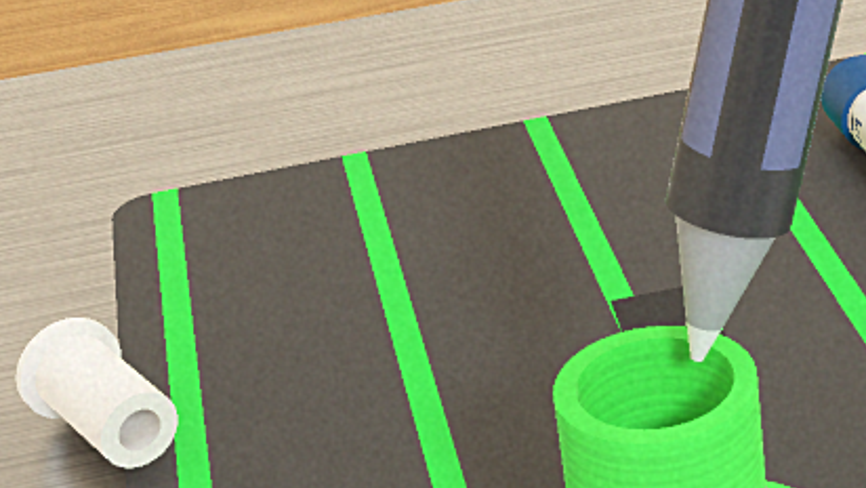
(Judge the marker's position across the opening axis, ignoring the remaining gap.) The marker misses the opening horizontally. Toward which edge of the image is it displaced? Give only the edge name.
right

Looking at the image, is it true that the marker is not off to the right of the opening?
No

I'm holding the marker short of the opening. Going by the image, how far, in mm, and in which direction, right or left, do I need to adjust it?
6.3 mm, left

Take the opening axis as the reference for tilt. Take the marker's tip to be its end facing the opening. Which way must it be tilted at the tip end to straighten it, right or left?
right

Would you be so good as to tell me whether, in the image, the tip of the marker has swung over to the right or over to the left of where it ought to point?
It has swung 16° over to the left.

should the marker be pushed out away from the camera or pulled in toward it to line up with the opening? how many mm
pulled in toward the camera, 4.2 mm

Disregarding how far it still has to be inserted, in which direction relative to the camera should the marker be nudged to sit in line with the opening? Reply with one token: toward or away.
toward

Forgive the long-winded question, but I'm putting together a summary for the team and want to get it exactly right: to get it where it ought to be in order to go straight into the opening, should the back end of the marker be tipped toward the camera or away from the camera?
Toward
